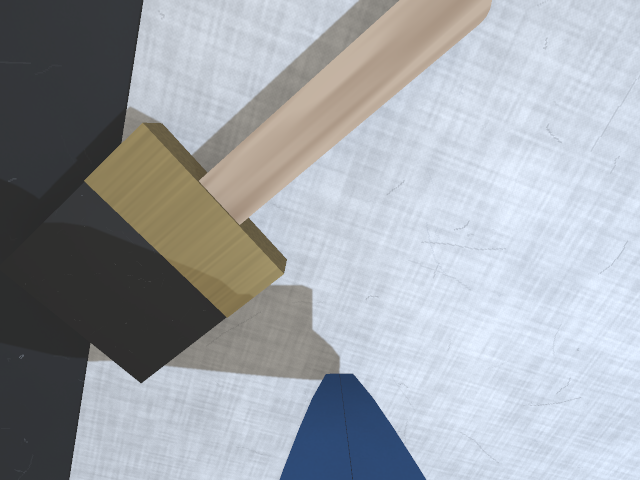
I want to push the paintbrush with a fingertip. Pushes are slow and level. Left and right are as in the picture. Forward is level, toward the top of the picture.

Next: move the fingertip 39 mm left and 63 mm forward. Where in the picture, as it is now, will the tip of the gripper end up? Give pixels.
(226, 232)

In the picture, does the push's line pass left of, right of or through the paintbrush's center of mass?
Through it

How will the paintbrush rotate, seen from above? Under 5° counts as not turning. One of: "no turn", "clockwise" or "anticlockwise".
no turn

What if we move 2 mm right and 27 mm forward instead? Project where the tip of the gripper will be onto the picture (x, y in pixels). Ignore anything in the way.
(346, 325)

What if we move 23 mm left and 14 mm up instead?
(276, 412)

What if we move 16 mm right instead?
(378, 382)
